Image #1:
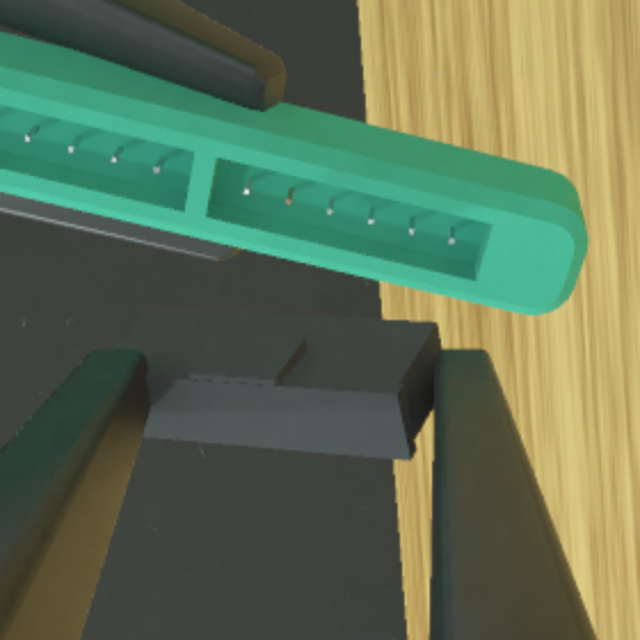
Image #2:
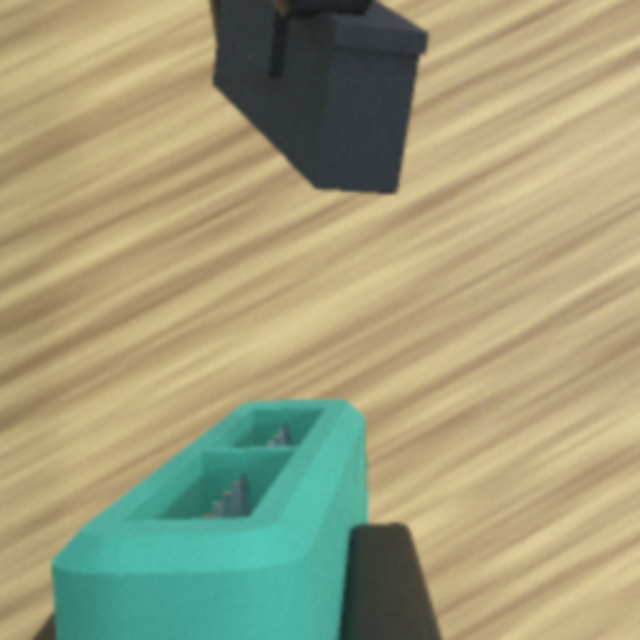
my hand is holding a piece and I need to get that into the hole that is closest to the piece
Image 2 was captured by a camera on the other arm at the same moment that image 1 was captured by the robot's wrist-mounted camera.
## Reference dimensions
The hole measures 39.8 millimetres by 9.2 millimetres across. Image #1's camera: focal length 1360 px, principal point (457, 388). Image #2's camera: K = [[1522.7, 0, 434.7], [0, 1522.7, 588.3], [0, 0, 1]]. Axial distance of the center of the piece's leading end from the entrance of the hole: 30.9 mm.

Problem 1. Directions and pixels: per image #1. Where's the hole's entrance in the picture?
(349, 220)

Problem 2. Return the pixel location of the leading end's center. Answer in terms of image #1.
(296, 342)

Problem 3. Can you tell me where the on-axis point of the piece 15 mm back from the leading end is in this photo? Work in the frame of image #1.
(243, 413)

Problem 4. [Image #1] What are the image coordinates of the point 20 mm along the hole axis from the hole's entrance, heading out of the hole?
(340, 281)

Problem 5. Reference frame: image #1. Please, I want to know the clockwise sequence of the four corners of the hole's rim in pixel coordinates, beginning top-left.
(216, 157), (493, 224), (476, 281), (205, 217)

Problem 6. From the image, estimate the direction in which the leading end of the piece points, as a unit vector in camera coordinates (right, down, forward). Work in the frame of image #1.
[0.32, -0.57, 0.76]

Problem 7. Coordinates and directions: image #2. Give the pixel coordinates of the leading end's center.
(296, 136)

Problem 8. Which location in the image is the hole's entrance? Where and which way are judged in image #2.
(273, 425)

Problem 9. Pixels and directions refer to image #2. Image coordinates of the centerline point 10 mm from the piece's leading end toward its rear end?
(309, 39)

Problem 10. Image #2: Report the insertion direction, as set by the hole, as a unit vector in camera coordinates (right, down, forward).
[0.03, 0.98, 0.21]

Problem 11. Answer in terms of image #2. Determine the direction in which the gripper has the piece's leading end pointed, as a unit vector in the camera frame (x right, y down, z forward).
[-0.17, 0.86, 0.48]

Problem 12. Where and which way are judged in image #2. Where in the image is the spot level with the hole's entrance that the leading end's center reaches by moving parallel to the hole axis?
(309, 428)

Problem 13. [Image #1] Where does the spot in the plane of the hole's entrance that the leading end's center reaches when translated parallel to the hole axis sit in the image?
(317, 241)

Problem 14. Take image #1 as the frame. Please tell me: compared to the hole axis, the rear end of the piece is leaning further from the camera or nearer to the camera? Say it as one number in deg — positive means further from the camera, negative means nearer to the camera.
11

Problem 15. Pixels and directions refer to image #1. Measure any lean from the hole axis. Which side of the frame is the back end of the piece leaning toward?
Left

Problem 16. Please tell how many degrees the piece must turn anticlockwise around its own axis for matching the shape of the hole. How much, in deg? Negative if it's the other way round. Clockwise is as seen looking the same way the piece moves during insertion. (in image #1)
-23

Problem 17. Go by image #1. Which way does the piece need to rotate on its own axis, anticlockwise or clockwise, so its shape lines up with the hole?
Clockwise

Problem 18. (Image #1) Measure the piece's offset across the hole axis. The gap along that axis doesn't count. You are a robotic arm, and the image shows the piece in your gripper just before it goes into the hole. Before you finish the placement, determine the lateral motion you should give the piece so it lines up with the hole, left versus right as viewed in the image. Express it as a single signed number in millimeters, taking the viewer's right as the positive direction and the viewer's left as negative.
+4 mm

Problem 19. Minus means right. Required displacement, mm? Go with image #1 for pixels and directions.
-4 mm

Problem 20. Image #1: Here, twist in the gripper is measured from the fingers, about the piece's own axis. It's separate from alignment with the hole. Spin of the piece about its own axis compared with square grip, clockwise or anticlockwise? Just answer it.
Anticlockwise

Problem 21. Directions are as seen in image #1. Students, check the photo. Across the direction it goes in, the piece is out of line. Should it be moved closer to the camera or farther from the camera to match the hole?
Closer
